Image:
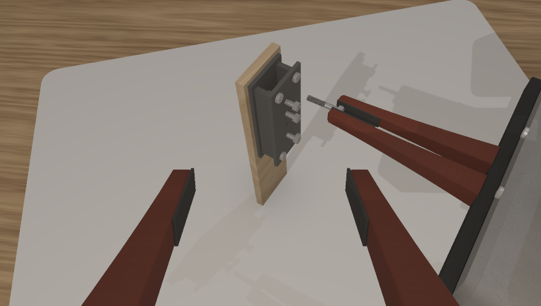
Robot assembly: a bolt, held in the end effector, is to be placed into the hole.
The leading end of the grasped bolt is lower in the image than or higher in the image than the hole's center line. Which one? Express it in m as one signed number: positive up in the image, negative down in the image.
0.017

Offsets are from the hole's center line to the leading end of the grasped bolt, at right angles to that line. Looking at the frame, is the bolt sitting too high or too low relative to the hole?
Too high

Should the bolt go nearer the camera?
No

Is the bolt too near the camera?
Yes

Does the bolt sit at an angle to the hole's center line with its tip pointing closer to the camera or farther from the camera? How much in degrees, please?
Hard to tell from this view: probably between 7.0° closer and 22.0° farther. A closer look or another angle would help.
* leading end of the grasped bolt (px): (307, 97)
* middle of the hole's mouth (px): (287, 124)
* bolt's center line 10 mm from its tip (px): (325, 105)
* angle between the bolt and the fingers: 2.5°
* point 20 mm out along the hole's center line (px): (318, 139)
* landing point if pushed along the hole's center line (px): (289, 89)
